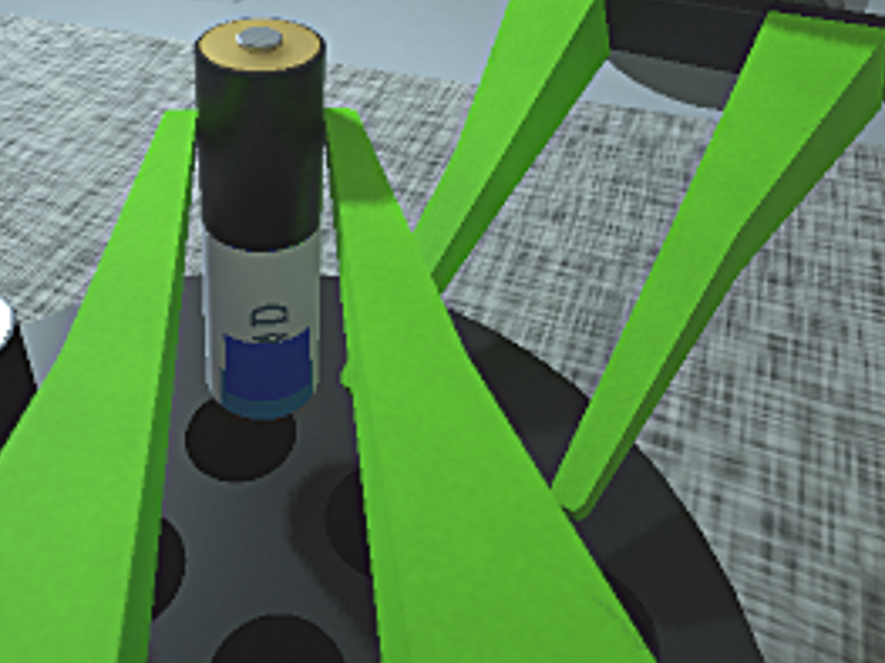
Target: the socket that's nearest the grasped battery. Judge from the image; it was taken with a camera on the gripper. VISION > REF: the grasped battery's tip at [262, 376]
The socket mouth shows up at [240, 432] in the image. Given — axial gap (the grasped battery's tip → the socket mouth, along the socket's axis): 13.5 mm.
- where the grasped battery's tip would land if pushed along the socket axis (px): [269, 427]
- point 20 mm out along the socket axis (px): [227, 356]
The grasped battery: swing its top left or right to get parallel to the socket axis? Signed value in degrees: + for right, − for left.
-6
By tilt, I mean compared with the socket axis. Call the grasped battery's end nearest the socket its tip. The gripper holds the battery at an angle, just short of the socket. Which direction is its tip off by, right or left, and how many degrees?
Left, 6 degrees
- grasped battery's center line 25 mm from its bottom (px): [261, 270]
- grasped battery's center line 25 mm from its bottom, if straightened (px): [246, 272]
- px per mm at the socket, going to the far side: 4.2
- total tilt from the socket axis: 6 degrees
